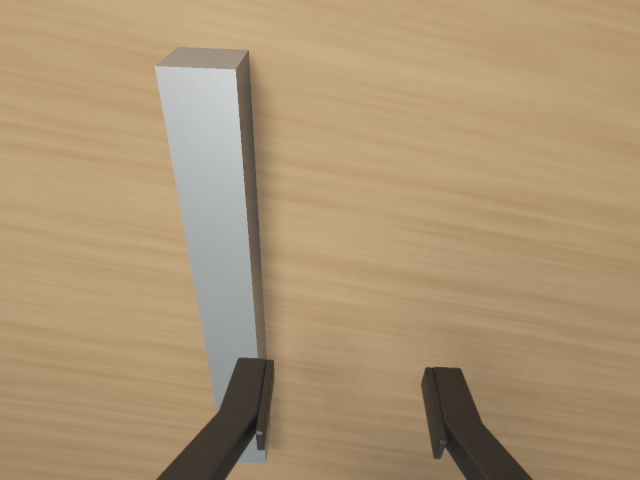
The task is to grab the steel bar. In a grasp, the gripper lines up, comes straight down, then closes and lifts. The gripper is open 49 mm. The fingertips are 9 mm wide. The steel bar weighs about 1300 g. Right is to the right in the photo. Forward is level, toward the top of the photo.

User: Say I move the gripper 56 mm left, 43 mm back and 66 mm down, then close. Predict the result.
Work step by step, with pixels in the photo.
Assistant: Open fingertips: (186, 313) and (281, 318)
Their height above the table: 15 mm
Way in: clear.
The fingers overlap it by 11 mm from their tips.
Width at the pads: 25 mm
Once gripped, the pads press on it head-on.
Weight: about 1300 g
Center of mass: (234, 312), 0 mm horizontally from the middle of where it's gripped
The pads can hold that.
Answer: It's held firmly, and lifts cleanly.
